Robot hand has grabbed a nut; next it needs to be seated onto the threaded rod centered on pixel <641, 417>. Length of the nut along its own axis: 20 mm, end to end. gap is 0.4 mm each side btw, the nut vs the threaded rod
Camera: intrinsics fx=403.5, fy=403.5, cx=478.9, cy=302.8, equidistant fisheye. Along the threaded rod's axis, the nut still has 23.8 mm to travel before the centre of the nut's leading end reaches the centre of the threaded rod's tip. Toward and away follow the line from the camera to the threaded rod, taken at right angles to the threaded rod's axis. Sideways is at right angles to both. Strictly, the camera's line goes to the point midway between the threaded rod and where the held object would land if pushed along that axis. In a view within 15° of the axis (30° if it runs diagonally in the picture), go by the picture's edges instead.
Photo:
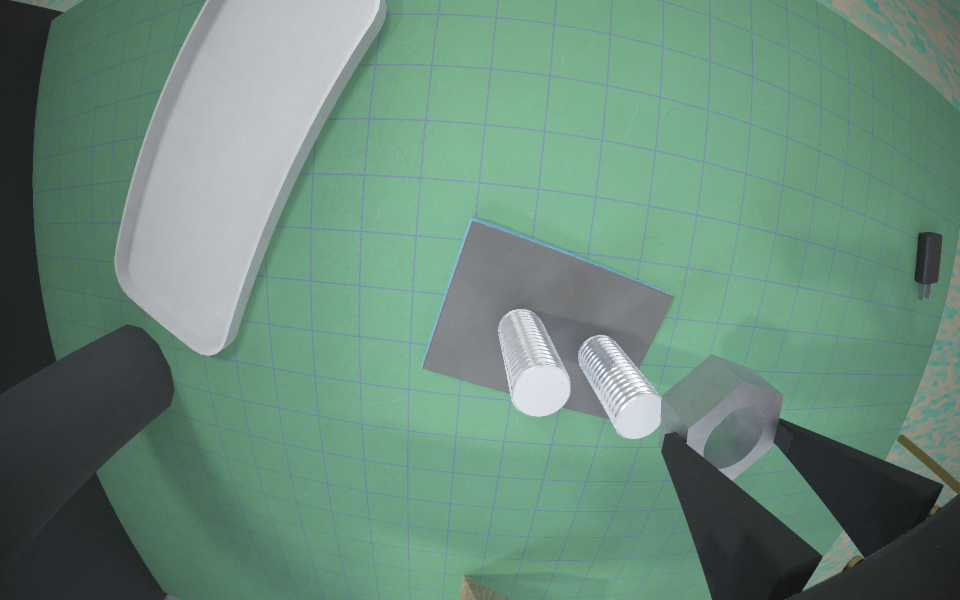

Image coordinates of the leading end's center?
(706, 407)
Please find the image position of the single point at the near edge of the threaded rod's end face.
(628, 403)
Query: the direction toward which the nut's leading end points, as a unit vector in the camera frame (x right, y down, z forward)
[-0.03, -0.31, 0.95]
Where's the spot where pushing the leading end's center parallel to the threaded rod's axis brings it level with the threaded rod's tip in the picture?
(678, 377)
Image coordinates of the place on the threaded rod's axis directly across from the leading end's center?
(664, 452)
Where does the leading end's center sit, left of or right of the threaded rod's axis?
right
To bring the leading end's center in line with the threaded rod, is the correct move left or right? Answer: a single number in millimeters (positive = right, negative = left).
-22.3
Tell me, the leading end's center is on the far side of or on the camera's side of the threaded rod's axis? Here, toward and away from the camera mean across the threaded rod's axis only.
camera's side
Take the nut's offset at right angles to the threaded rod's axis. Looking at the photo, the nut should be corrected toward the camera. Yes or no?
No
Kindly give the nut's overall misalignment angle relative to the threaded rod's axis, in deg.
0°
